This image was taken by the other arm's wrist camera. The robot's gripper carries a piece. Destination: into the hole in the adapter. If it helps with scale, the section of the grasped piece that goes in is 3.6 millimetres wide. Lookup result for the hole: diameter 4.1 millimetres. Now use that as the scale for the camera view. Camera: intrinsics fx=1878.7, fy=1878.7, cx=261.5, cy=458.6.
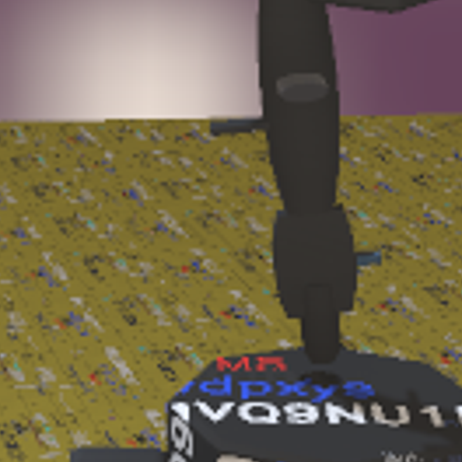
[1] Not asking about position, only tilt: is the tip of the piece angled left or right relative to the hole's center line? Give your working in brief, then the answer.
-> Tip at [323, 360]
30 mm back along its center line: [294, 34]
If it were straight, that would be at [342, 36]
The difference has a component of 48.2 px left
At about 11.53 px/mm, that's 48.2 / 11.53 = 4.2 mm
Its tail end leans asin(4.2 / 30) = 8° that way, so its tip points right
=> right

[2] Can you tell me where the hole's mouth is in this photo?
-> [321, 379]

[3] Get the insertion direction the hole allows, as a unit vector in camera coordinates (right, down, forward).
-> [-0.04, 0.91, 0.40]

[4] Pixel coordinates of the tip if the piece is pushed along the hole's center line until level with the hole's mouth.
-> [321, 384]
